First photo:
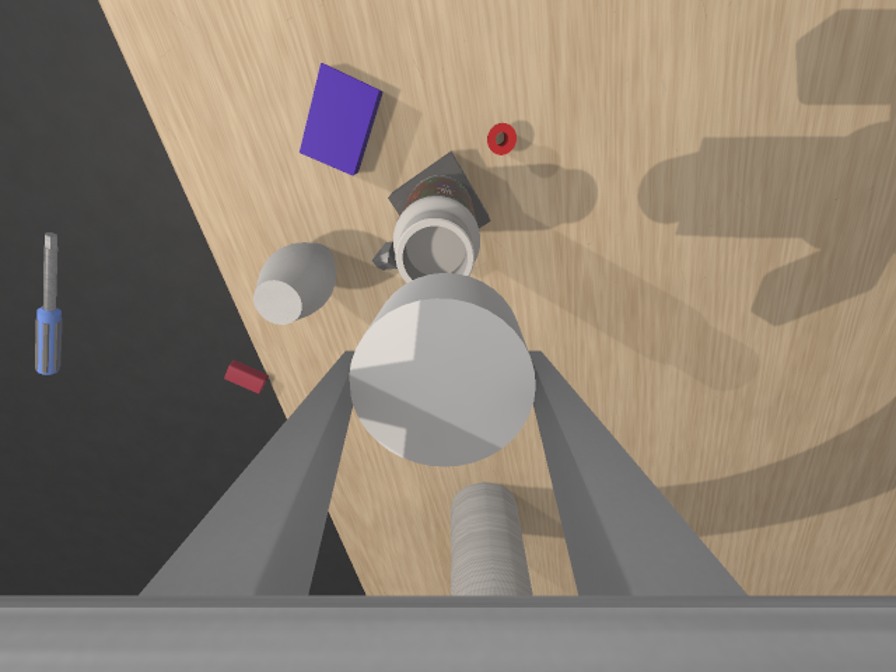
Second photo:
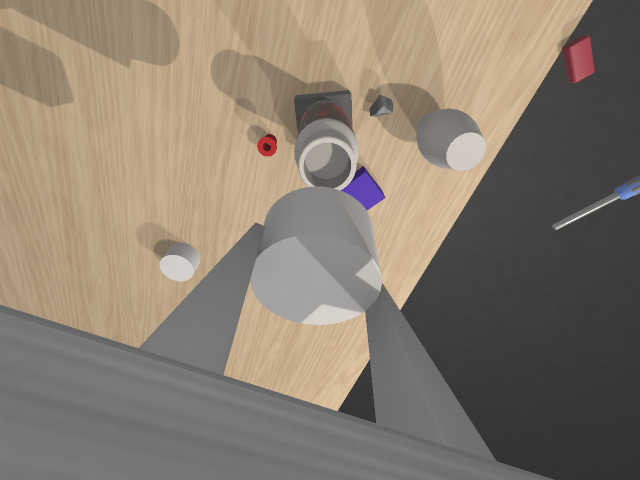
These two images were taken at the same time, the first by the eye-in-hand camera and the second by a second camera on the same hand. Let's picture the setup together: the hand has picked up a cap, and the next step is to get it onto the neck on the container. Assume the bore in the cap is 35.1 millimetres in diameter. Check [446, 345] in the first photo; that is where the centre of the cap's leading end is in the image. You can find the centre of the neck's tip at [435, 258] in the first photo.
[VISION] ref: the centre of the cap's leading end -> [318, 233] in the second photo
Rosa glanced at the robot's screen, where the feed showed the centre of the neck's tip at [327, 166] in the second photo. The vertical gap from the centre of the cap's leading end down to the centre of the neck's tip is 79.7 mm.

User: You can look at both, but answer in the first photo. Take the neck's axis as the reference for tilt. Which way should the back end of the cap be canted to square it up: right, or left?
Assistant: It should be canted right.

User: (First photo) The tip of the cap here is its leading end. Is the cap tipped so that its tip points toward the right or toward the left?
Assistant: Its tip points toward the right.
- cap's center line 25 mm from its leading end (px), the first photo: [441, 388]
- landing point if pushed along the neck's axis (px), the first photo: [447, 257]

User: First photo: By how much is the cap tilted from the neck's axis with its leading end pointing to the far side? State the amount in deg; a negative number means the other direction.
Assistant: 7.2

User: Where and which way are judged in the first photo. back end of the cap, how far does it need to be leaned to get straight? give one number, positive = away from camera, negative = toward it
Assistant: +7.2°

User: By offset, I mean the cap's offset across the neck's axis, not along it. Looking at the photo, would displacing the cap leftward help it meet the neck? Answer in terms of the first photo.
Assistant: Yes
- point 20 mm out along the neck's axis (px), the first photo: [433, 273]
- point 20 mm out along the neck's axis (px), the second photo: [328, 179]
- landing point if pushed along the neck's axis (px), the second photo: [318, 163]
